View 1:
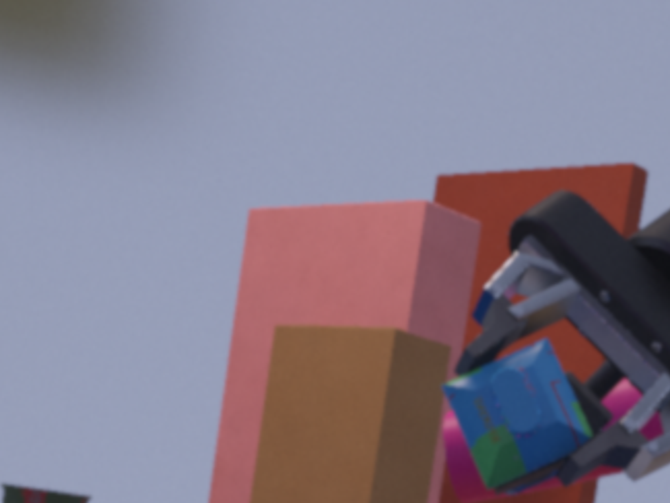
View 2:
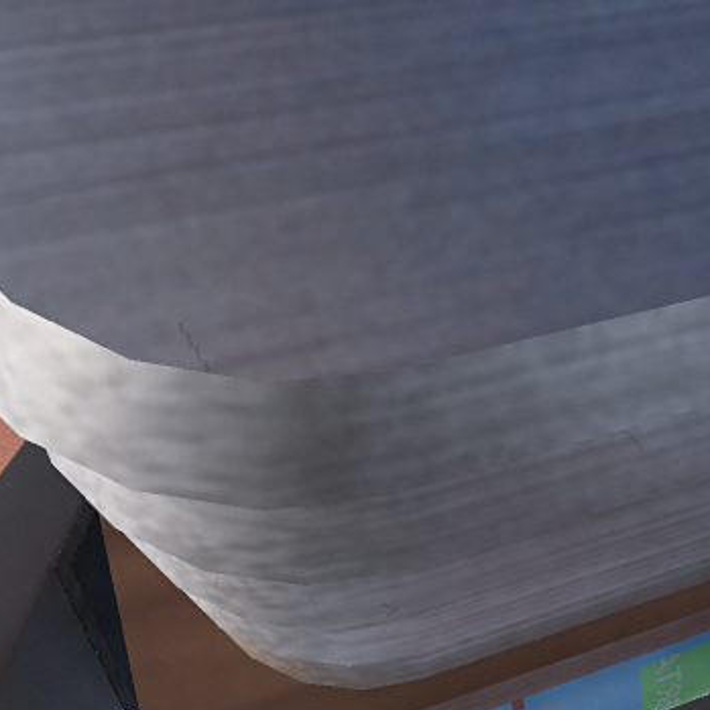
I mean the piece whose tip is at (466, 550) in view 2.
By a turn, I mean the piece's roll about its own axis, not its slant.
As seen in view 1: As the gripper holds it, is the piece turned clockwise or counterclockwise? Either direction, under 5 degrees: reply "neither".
clockwise
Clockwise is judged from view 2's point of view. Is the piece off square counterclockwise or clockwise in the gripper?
counterclockwise
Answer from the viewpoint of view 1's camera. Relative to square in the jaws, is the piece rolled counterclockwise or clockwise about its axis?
clockwise
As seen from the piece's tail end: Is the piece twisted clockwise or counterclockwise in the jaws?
counterclockwise
